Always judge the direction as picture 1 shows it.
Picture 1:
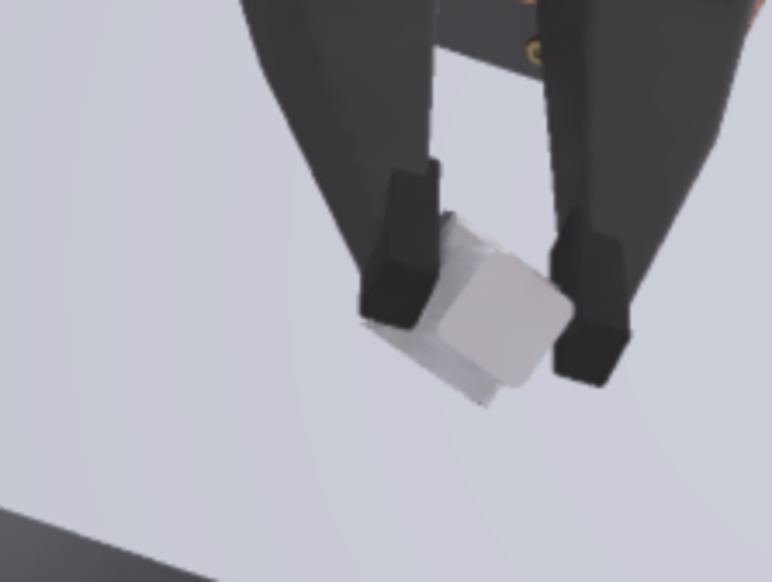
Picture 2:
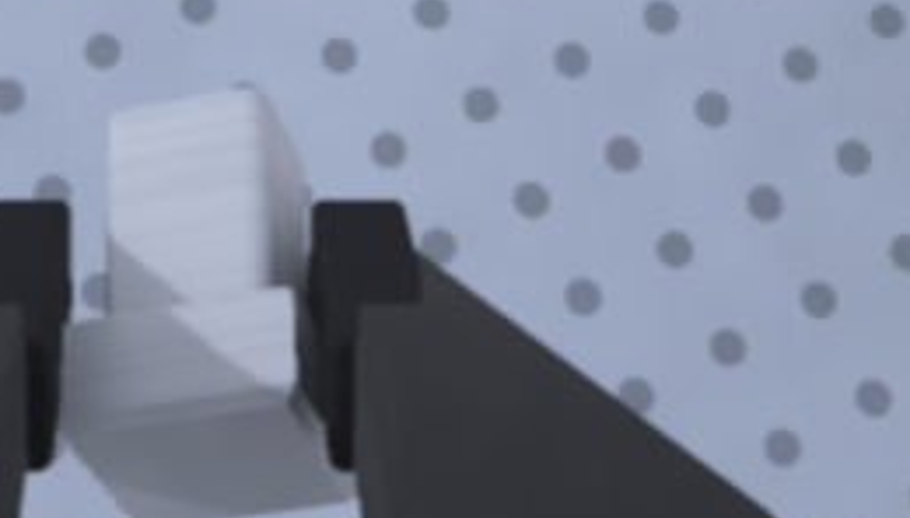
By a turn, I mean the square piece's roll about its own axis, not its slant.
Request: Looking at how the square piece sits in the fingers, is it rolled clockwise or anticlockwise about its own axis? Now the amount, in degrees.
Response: 18° clockwise
